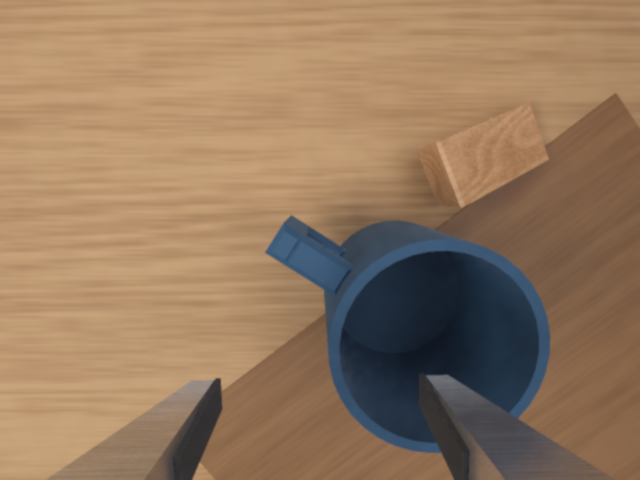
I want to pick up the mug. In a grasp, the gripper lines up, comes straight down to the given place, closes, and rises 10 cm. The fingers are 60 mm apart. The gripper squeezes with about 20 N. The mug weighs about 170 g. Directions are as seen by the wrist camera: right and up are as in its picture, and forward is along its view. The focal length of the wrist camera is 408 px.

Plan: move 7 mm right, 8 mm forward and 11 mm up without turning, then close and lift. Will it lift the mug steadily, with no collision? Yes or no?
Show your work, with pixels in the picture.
Open fingertips: (248, 351) and (433, 347)
Their height above the table: 71 mm
Way in: clear.
The fingers overlap it by 5 mm from their tips.
Width at the pads: 4 mm
Once gripped, the pads press on it head-on.
Weight: about 170 g
Center of mass: (395, 301), 28 mm horizontally from the middle of where it's gripped
The pads can hold that.
Answer: Yes
